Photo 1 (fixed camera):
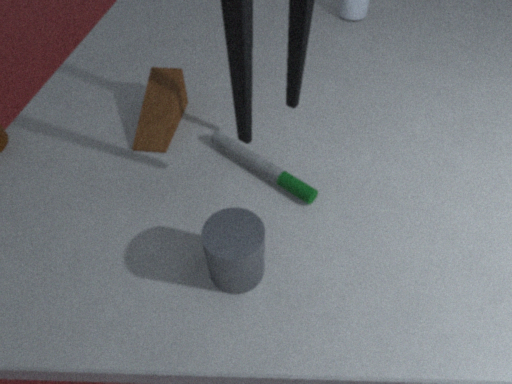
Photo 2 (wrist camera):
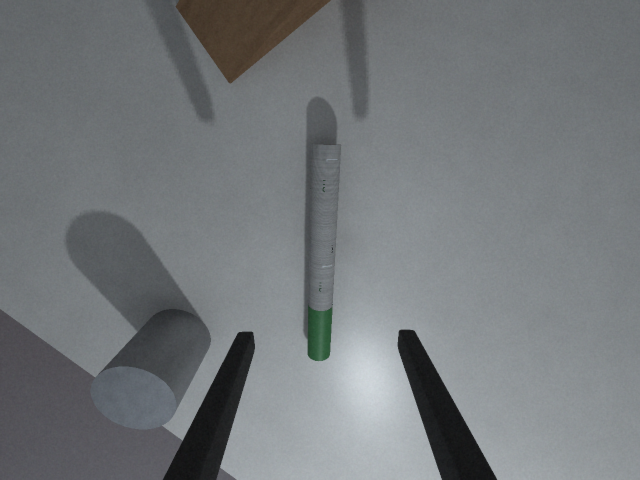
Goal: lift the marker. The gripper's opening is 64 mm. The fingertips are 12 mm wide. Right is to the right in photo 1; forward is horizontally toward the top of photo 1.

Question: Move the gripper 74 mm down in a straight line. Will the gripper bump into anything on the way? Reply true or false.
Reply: true
